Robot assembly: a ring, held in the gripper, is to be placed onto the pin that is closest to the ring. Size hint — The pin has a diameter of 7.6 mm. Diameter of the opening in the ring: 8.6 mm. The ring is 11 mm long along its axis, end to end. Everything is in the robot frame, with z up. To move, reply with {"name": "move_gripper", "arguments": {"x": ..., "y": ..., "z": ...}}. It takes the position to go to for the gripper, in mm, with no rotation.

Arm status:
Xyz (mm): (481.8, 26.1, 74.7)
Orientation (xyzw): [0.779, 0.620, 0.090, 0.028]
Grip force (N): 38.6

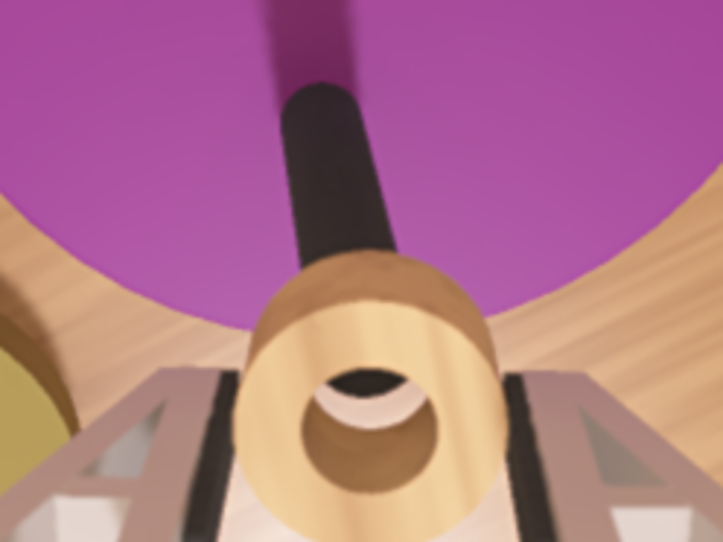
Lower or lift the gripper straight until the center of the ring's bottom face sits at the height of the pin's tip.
{"name": "move_gripper", "arguments": {"x": 481.8, "y": 26.1, "z": 73.0}}
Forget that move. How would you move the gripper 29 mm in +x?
{"name": "move_gripper", "arguments": {"x": 510.8, "y": 26.1, "z": 74.7}}
